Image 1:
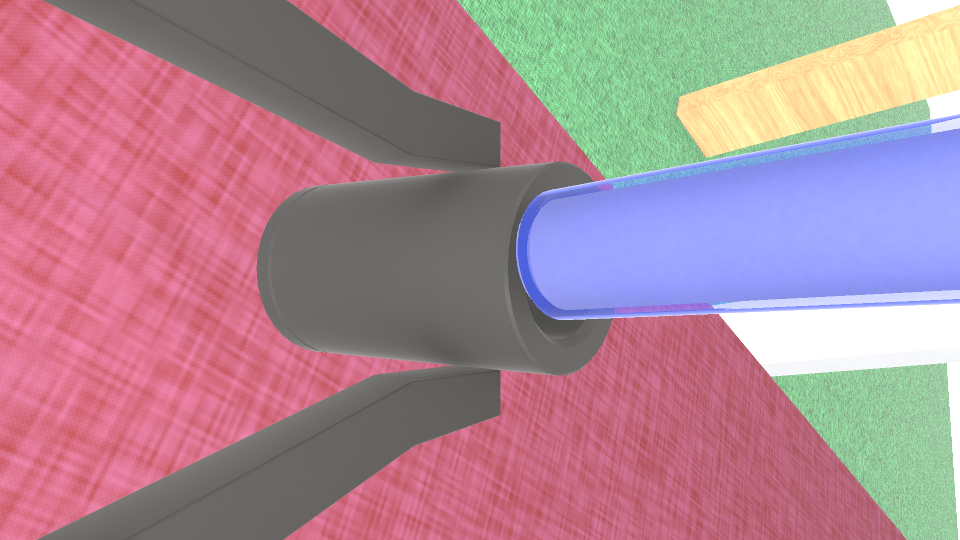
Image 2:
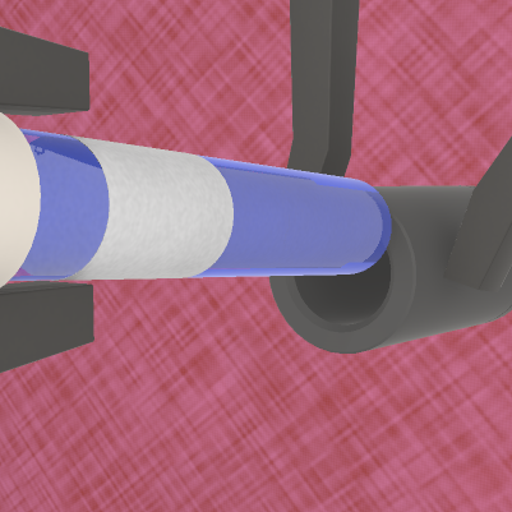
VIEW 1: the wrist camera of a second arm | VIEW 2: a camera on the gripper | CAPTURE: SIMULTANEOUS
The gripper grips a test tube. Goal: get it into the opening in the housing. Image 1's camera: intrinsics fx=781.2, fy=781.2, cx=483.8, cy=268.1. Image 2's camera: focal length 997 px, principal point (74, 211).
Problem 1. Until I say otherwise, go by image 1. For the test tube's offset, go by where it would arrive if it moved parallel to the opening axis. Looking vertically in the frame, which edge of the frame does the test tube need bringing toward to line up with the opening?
The bottom edge
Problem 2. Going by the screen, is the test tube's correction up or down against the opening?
The correction is down on the screen.
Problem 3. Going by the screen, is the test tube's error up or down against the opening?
The error is up on the screen.
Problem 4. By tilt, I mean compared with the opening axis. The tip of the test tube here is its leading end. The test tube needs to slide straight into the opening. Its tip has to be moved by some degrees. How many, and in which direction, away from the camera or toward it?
5 degrees, toward the camera.
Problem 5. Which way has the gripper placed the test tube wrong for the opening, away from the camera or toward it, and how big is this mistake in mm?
Toward the camera, 9 mm.
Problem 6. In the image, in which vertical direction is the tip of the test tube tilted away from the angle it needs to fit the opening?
Down
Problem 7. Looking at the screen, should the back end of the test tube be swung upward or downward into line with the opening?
downward
